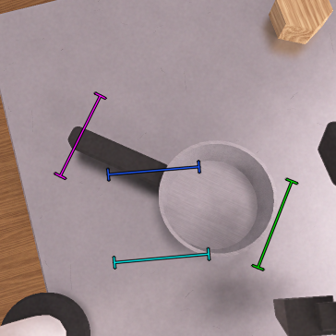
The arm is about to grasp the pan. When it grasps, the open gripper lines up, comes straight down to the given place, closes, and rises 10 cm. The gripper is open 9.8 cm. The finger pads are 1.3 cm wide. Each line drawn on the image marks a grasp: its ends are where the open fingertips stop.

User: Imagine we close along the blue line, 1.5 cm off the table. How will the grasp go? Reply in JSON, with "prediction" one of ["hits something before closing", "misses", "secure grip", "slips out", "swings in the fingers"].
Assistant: {"prediction": "swings in the fingers"}
